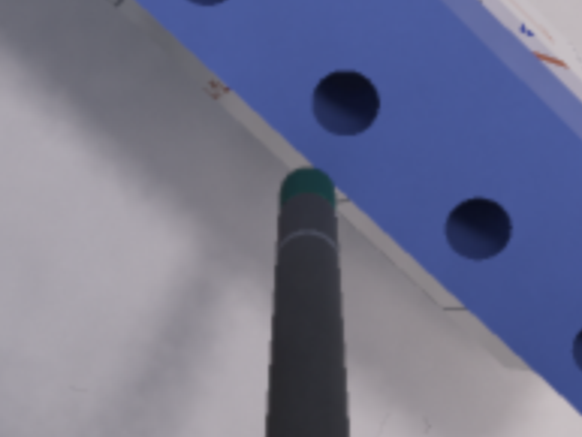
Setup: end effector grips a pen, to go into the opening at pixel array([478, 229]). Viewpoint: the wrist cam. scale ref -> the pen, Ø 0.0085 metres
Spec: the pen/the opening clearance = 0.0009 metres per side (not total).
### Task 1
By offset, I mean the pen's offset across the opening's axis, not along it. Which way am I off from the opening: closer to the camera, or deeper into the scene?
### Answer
Closer to the camera.
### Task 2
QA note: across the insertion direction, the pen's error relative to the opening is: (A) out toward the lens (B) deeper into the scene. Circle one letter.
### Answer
A
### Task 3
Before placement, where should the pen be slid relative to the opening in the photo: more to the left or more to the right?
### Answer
It should be slid more to the right.
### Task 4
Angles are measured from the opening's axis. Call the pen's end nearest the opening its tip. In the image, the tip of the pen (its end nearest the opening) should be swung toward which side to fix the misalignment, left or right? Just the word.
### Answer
right
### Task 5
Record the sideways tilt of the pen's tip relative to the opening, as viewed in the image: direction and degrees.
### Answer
Left, 4°
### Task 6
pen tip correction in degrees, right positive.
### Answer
4
